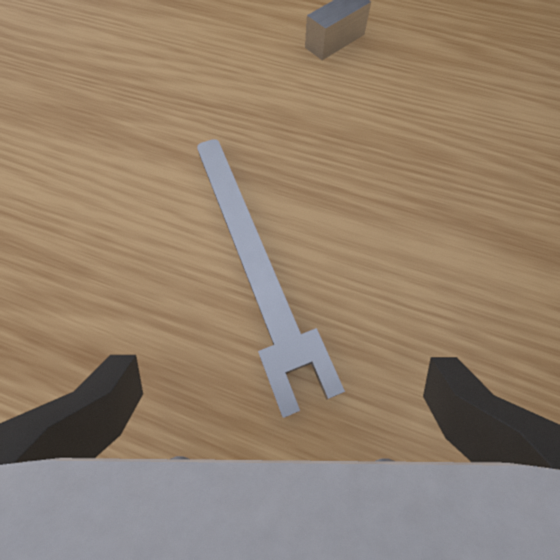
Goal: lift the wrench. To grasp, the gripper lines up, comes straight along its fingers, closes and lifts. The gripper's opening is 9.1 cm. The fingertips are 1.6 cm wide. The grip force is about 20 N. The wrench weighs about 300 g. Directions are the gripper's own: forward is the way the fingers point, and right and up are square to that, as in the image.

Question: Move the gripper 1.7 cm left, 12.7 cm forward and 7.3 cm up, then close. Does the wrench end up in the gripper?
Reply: No.

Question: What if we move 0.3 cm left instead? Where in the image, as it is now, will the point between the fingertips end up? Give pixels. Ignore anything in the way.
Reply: (274, 376)

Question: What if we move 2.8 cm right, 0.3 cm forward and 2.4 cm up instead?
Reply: (376, 304)

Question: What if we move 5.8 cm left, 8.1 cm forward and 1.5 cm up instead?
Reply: (170, 252)

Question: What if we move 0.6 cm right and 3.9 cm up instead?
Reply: (305, 261)
